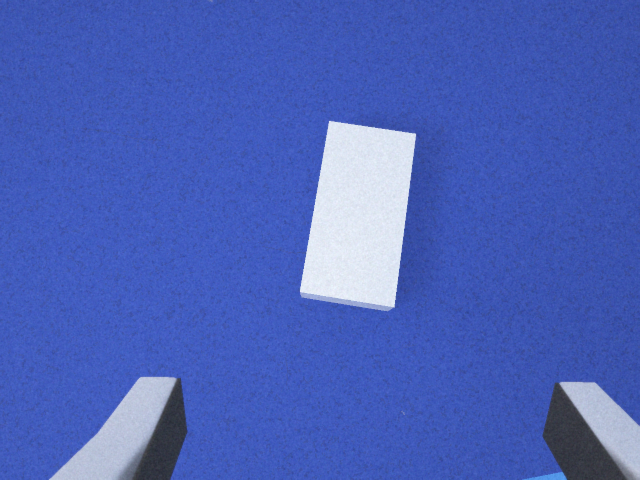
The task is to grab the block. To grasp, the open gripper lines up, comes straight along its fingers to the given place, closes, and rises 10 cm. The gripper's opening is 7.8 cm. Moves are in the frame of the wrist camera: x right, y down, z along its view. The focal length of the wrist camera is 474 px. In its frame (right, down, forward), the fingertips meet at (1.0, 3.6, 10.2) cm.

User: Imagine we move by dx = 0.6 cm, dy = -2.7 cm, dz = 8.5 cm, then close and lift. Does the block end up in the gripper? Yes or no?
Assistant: Yes

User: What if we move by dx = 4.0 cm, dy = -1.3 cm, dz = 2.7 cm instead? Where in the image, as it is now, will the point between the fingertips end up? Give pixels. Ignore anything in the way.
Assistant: (504, 324)

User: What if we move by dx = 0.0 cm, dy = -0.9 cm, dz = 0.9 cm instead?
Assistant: (362, 353)
